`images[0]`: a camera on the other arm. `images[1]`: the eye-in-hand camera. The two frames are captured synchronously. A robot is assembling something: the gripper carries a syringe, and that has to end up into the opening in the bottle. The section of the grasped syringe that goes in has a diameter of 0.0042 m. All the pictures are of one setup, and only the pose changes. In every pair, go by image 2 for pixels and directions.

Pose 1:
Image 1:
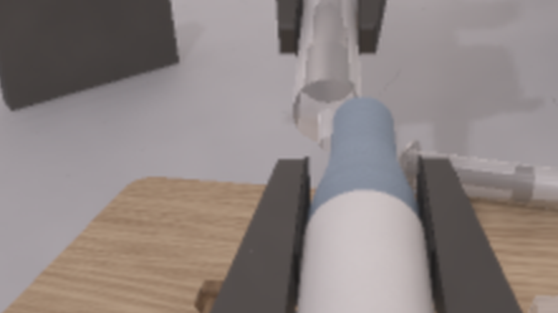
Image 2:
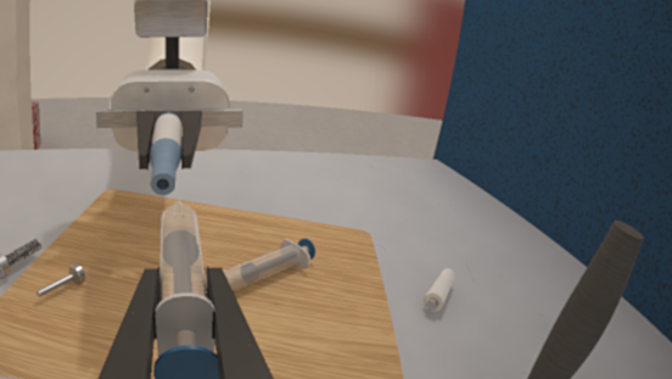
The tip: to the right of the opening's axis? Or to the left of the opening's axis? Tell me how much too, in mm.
8.1 mm right
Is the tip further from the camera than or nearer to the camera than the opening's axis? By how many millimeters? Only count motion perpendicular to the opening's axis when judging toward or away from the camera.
7.0 mm further
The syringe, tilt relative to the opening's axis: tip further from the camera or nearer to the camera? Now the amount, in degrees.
1 deg further
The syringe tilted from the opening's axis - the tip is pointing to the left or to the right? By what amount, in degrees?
1 deg left
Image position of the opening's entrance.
(162, 184)
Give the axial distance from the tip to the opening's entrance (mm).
6.5

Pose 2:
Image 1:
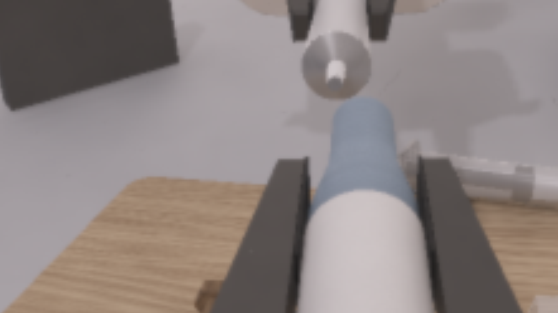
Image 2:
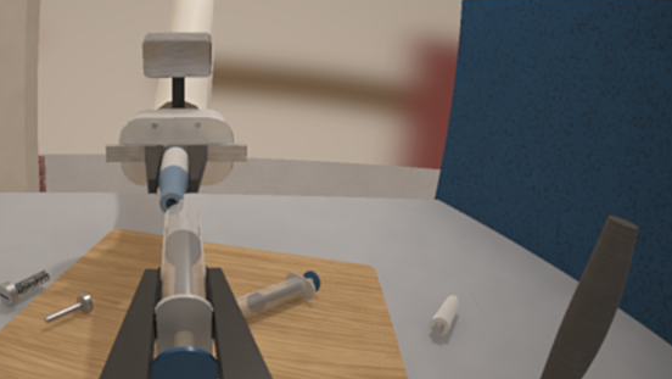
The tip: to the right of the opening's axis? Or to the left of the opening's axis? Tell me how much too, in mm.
5.6 mm right
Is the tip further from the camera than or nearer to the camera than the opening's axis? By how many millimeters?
5.1 mm nearer
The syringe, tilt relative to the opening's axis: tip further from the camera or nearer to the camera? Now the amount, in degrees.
8 deg nearer
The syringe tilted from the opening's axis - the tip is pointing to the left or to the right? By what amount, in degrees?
1 deg left
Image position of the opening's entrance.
(171, 203)
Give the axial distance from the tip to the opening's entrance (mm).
11.2

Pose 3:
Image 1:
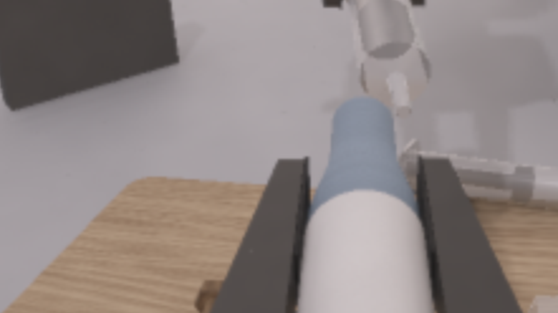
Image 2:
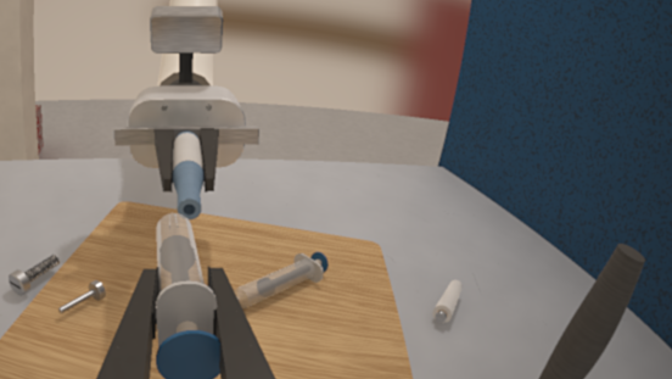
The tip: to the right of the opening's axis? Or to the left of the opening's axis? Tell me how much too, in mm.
8.7 mm left
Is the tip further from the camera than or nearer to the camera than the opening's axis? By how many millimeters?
0.2 mm further
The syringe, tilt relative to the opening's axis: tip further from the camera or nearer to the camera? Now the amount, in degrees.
6 deg further
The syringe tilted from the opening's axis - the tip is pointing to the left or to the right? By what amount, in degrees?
4 deg left
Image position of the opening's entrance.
(189, 209)
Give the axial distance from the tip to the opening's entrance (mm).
6.6
